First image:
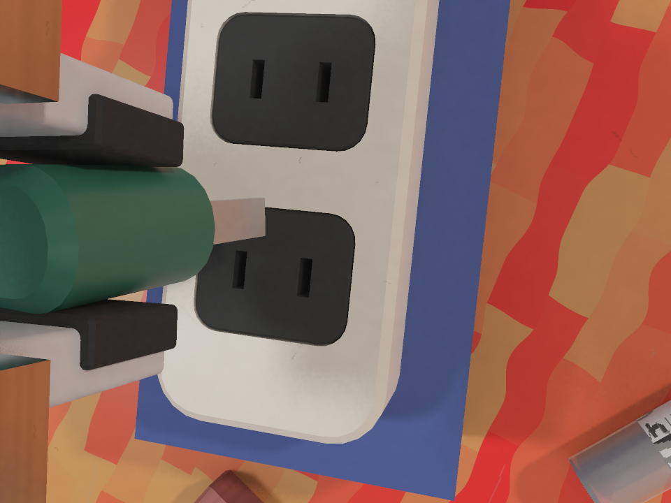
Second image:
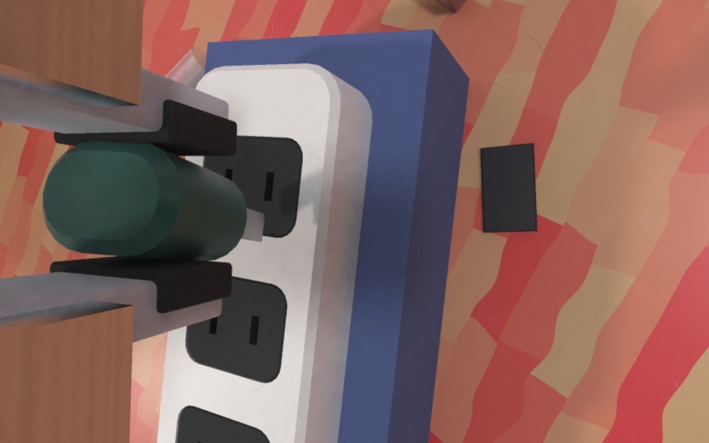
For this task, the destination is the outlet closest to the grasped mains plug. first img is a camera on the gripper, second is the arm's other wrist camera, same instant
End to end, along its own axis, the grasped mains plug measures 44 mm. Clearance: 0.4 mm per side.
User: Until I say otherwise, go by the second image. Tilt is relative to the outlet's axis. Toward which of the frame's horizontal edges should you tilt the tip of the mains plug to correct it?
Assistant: Toward the top edge
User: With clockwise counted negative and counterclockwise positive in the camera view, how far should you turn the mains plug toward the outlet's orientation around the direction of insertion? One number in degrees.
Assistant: -4°
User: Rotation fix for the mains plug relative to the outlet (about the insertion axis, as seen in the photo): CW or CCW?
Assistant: CW
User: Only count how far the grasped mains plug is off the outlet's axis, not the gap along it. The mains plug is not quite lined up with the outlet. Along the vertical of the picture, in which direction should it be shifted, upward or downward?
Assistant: Upward
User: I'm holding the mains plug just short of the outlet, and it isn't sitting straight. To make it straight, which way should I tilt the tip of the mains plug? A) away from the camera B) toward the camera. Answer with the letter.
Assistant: B
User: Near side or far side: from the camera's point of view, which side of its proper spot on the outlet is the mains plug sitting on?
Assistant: Near side
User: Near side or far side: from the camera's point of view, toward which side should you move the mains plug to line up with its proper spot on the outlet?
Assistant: Far side
